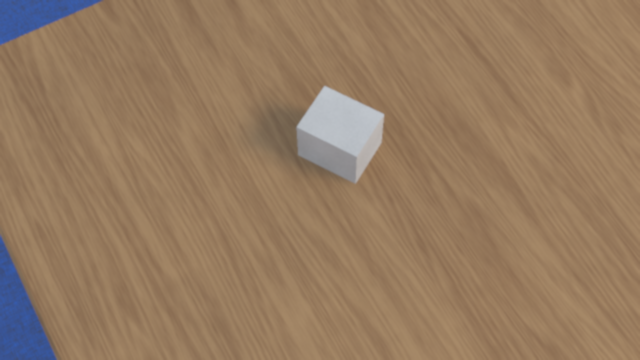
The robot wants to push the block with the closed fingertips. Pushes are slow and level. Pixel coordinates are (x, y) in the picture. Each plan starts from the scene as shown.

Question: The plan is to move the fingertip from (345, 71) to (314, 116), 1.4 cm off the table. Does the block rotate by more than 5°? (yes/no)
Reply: yes

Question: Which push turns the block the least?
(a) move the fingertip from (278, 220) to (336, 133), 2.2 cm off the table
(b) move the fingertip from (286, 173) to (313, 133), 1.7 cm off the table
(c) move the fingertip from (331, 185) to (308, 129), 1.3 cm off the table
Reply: (a)

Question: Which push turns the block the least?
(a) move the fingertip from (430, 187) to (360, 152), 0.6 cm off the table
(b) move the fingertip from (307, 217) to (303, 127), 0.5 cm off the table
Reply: (a)
